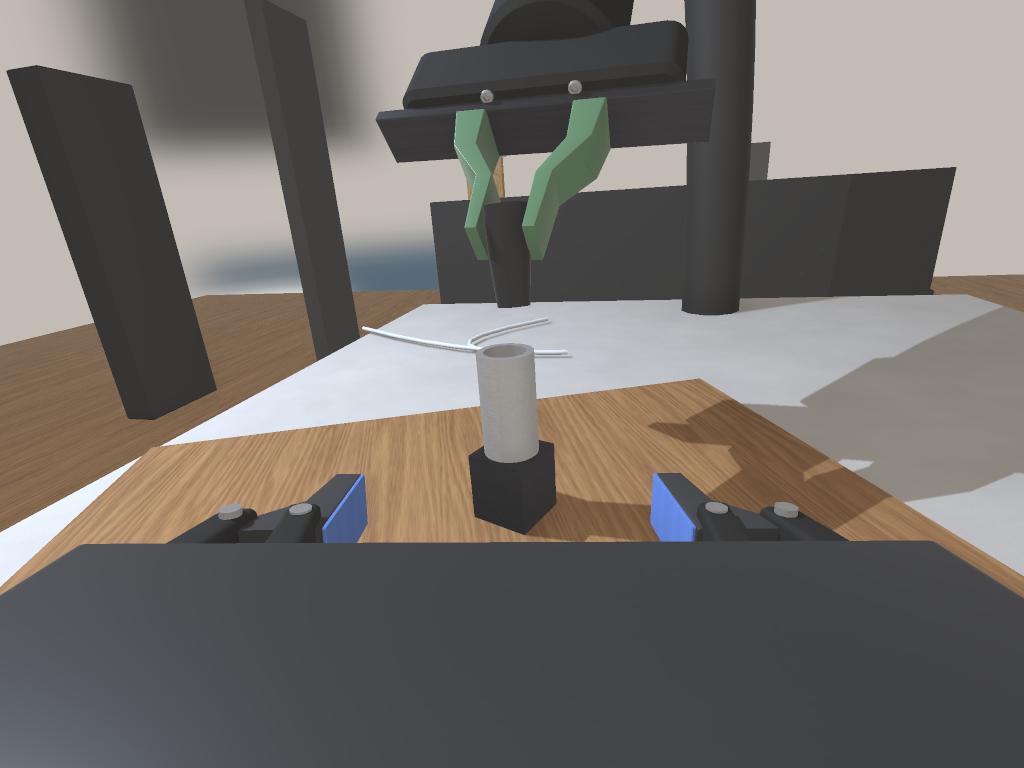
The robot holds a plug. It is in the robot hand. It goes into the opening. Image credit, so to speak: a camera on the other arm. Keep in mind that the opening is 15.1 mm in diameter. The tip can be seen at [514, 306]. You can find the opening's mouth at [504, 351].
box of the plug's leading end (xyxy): [497, 304, 530, 308]
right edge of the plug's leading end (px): [530, 304]
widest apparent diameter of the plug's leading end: 33 px
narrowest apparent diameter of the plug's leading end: 3 px
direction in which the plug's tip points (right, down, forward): [0.09, 0.97, 0.22]
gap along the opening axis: 13.3 mm
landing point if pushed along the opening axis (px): [516, 342]

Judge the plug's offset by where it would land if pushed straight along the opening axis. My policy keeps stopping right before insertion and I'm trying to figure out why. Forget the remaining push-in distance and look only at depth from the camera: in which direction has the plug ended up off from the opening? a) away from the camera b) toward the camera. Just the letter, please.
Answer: a

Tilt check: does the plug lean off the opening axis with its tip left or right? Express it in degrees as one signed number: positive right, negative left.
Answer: +1.3

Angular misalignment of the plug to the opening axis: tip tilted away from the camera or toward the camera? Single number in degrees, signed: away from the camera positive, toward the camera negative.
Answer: -7.0

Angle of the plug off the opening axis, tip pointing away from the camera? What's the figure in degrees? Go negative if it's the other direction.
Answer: -7.0
